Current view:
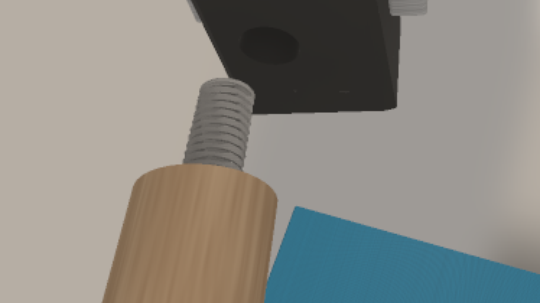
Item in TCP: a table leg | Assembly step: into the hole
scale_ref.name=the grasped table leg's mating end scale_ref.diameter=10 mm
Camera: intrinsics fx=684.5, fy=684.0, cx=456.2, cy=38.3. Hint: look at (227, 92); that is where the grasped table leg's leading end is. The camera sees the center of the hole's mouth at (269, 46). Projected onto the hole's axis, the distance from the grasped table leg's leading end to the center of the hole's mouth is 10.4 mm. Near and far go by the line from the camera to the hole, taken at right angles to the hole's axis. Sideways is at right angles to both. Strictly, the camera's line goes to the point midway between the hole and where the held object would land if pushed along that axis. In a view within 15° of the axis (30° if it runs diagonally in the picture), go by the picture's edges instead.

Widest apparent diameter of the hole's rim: 62 px
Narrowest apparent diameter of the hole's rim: 37 px
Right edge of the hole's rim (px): (299, 52)
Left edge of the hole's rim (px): (238, 40)
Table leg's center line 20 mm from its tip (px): (208, 192)
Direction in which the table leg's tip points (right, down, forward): [-0.05, -0.77, 0.64]
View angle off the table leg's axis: 56°
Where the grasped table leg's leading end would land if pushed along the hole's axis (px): (238, 48)

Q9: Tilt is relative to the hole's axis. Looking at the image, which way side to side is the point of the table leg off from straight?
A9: Left

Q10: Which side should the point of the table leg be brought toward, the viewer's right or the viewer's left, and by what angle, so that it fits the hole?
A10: The viewer's right, 2°

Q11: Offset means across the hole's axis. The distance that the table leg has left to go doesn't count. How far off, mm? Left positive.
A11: 5.5 mm

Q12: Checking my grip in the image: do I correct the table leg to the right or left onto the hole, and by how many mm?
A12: Right, 5.5 mm

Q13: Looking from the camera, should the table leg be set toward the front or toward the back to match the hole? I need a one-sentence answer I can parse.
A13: It should be set toward the front.
